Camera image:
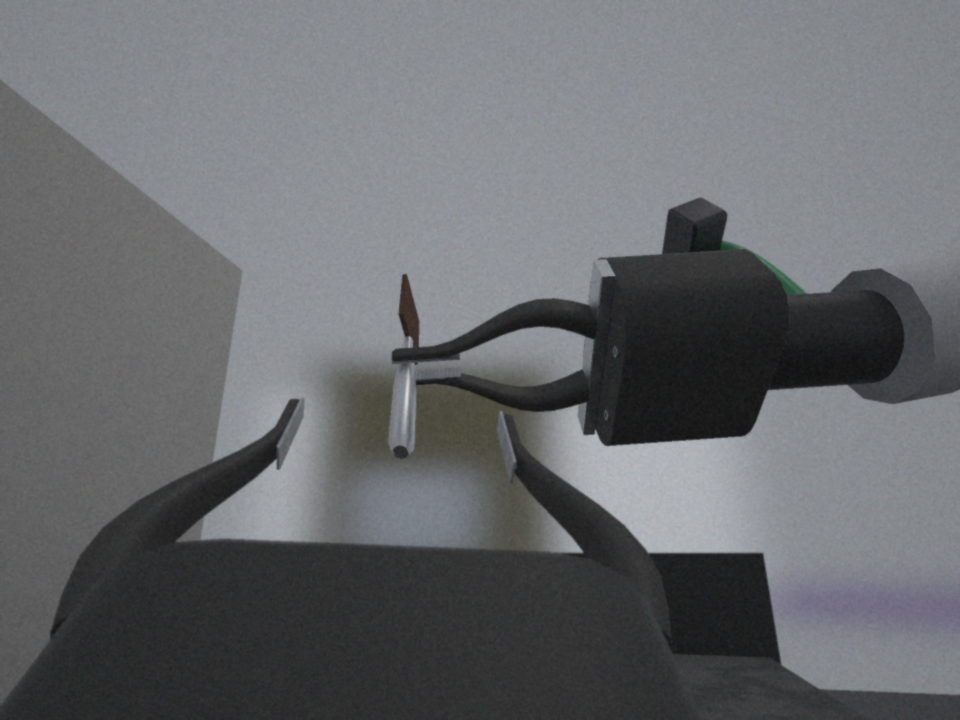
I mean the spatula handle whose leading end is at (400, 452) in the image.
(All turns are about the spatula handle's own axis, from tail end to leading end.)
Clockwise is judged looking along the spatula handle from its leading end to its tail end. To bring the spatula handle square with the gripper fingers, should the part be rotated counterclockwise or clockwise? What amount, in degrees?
7.0 degrees clockwise
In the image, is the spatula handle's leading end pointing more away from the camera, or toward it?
toward
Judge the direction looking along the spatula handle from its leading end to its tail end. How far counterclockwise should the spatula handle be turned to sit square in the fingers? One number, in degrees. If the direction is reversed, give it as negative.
-7.0
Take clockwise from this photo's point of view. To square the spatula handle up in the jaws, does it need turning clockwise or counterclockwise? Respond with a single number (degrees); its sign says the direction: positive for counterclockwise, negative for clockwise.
-7.0
